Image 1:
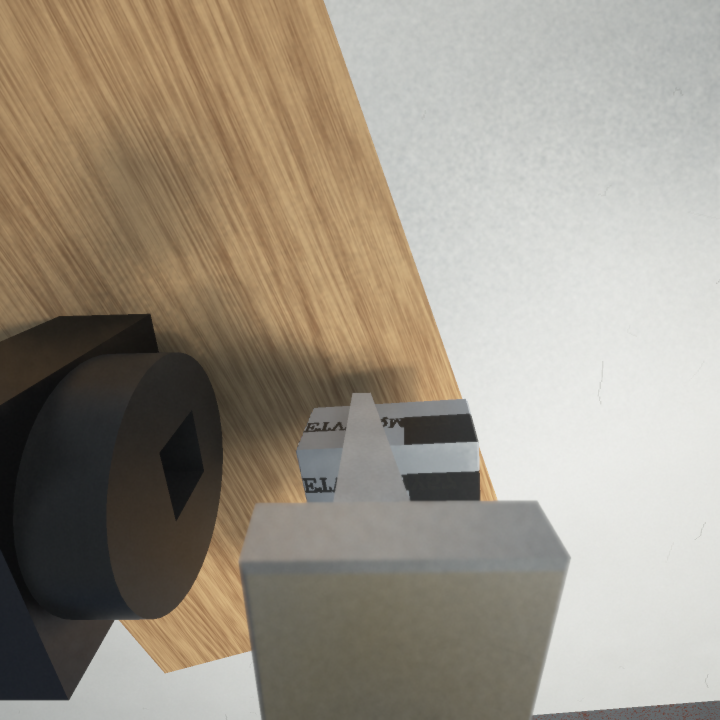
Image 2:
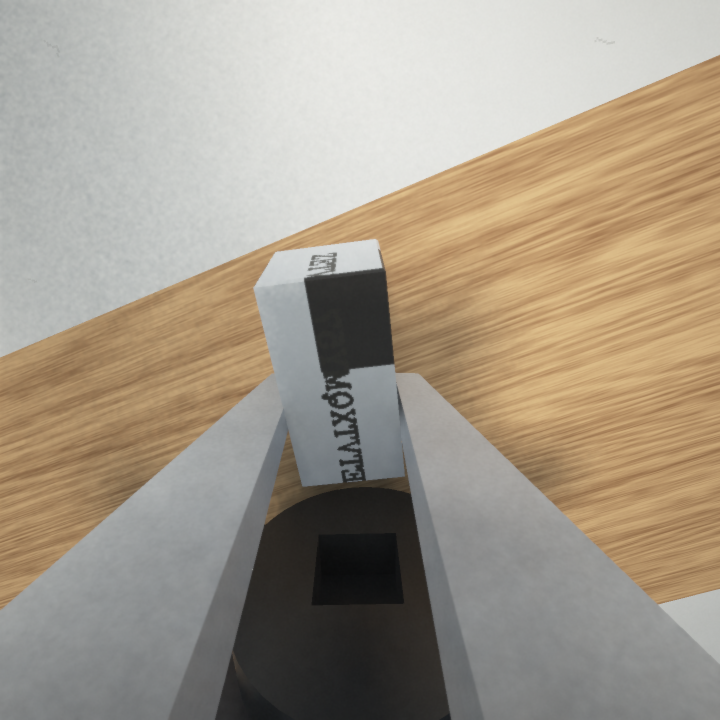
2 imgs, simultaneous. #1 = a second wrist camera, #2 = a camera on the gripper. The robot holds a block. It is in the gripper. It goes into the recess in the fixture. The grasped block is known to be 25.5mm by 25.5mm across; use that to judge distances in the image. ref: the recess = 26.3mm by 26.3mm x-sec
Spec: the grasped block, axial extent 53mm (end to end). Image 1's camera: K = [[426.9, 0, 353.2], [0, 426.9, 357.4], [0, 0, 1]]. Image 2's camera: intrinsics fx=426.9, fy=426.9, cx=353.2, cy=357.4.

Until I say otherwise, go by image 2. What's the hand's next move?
Swing the block's rear end 5.8 degrees to the right and 5.6 degrees away from the viewer, pivoting on its leading end. Then slide it straight in.
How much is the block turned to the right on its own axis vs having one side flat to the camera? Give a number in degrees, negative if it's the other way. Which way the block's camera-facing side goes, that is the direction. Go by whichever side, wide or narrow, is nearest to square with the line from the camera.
-5.7
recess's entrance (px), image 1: (184, 463)
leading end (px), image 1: (311, 460)
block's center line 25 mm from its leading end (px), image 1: (385, 457)
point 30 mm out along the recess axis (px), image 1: (272, 461)
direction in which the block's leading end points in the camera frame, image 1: [-0.98, 0.08, 0.16]
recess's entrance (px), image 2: (357, 565)
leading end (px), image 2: (353, 449)
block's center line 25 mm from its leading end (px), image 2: (340, 370)
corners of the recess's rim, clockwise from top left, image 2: (318, 534), (395, 533), (404, 603), (311, 605)
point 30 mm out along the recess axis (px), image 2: (355, 487)
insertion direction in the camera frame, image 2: [0.03, 0.92, 0.38]
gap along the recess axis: 42.9 mm
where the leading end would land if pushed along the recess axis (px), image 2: (356, 565)
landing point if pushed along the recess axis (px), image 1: (184, 462)
